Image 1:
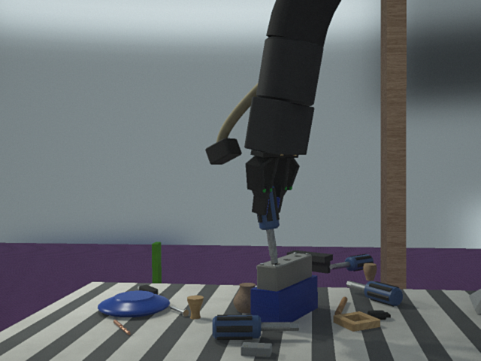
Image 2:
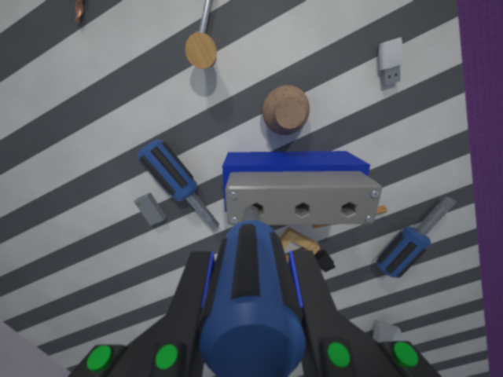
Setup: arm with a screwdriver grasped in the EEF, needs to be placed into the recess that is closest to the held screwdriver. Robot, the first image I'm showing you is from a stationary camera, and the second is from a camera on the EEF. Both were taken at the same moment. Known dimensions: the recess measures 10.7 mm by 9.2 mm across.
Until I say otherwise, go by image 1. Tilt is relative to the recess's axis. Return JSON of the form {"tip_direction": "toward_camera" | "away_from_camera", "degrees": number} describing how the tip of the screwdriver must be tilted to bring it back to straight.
{"tip_direction": "away_from_camera", "degrees": 4.6}

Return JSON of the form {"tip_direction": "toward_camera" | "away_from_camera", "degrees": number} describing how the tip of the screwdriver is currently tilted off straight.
{"tip_direction": "toward_camera", "degrees": 4.6}

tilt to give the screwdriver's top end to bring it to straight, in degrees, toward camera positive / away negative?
+4.6°

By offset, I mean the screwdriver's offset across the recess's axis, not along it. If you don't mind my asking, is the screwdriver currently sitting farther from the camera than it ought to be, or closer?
closer

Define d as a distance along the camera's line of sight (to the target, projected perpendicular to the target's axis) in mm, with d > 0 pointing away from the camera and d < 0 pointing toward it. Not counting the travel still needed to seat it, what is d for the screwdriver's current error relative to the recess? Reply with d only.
-2.9

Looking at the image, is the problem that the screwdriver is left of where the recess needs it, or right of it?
It's left of it.

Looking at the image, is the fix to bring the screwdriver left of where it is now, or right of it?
The fix is to bring it right.

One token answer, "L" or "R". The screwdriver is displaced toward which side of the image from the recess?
L

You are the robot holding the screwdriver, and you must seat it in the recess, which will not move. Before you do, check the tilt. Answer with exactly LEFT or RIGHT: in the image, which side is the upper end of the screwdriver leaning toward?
LEFT

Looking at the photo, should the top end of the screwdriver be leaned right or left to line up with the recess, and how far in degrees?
Right, 7.7°

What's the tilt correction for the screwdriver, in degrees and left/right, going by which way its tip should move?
7.7° left
